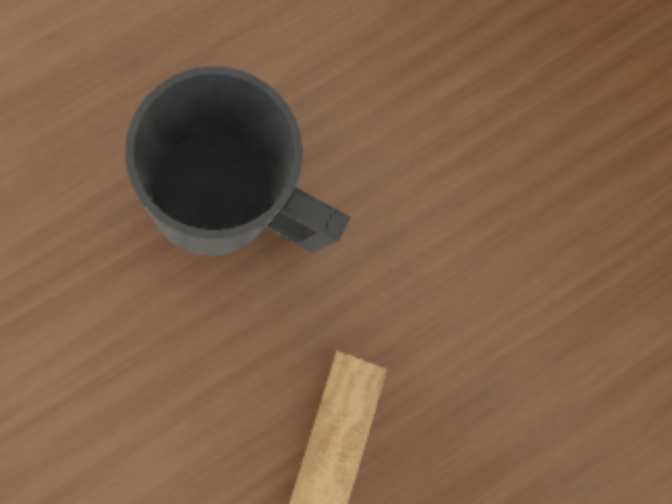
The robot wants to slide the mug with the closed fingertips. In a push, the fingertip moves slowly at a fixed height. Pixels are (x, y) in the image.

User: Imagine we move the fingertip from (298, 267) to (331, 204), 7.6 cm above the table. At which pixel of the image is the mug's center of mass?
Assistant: (223, 182)

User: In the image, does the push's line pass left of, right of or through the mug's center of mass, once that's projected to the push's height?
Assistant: Right of it

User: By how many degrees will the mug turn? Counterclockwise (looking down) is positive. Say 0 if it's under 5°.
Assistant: 19
